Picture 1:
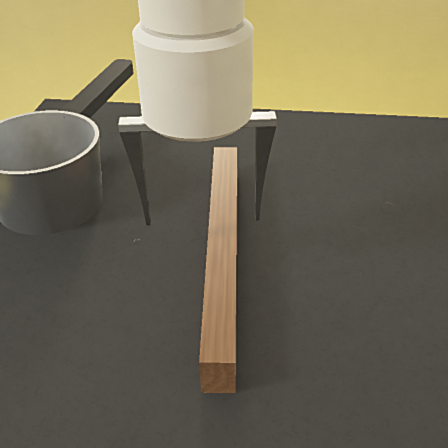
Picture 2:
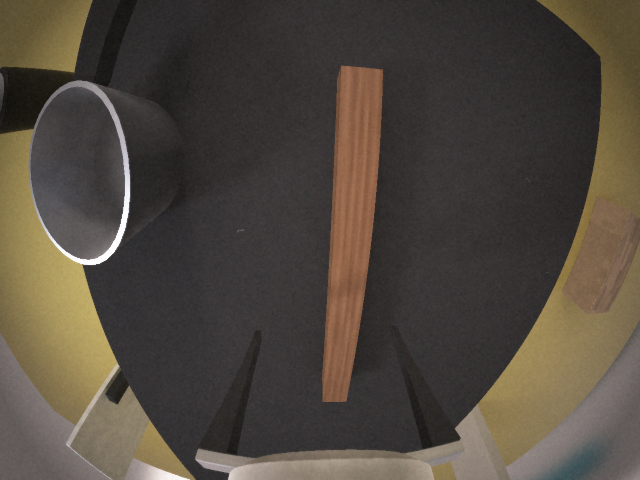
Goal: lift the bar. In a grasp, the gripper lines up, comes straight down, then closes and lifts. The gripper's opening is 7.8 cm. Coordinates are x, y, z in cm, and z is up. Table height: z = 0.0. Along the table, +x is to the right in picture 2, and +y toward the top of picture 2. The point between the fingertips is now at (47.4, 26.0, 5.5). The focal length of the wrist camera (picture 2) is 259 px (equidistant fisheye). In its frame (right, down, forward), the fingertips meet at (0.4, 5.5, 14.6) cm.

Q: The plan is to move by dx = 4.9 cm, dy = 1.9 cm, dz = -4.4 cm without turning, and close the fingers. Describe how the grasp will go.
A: A finger hits the bar on the way in.

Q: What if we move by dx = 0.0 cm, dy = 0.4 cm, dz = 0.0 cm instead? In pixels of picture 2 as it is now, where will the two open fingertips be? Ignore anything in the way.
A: (260, 329) and (391, 325)

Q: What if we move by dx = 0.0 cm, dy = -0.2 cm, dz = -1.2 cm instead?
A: (265, 323) and (386, 319)

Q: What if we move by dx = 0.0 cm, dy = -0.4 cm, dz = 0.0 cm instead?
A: (262, 339) and (389, 334)

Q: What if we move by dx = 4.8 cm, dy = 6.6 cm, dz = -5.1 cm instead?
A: (339, 204) and (447, 203)

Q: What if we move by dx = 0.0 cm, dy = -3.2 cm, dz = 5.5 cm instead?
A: (254, 439) and (400, 435)

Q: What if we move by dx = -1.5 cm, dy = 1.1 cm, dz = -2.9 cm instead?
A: (245, 291) and (361, 289)

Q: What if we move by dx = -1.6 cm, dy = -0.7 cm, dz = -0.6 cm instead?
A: (241, 334) and (363, 332)

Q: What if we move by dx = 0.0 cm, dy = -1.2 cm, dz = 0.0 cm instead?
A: (263, 348) and (387, 344)
